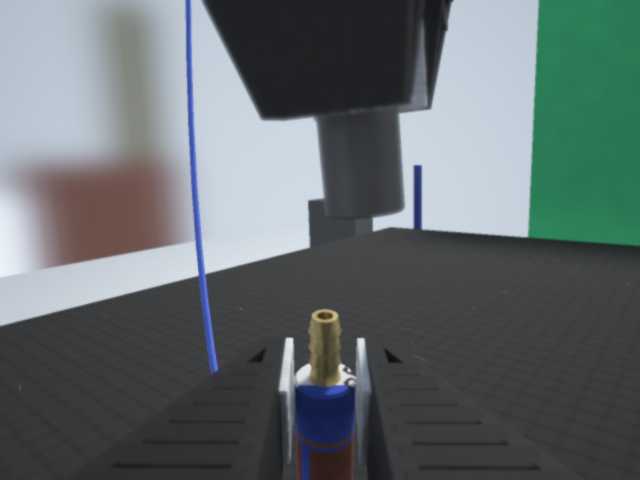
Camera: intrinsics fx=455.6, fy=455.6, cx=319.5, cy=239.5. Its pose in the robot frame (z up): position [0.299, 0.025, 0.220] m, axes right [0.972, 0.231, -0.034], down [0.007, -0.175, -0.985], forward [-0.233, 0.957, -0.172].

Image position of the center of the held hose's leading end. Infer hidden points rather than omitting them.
[365, 212]
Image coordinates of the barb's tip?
[325, 315]
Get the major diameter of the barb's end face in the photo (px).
26 px
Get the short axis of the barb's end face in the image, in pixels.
13 px
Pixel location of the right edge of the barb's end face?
[338, 316]
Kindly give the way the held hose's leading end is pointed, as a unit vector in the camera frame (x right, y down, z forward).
[0.10, 0.97, 0.20]
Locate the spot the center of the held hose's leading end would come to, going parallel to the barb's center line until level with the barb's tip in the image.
[360, 375]
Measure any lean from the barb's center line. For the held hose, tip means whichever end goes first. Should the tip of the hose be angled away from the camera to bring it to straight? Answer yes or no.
yes
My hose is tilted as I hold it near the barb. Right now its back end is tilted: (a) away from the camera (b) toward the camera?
a
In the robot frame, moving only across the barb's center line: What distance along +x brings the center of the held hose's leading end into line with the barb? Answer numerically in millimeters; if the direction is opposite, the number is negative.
-10.2
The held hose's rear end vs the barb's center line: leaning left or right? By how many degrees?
left, 6 degrees
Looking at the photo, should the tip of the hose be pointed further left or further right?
It should be pointed further left.
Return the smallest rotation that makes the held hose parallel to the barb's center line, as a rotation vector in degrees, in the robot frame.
[6, 7, 1]
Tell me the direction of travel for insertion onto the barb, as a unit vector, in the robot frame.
[-0.07, 0.15, -0.99]
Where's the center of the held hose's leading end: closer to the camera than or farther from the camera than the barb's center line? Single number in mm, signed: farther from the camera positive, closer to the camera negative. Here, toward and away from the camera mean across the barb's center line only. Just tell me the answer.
-20.5
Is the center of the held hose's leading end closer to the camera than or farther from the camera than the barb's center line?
closer
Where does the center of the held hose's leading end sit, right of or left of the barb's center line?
right
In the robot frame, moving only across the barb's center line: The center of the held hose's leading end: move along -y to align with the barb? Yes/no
no
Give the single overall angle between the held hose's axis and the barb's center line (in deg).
9 degrees
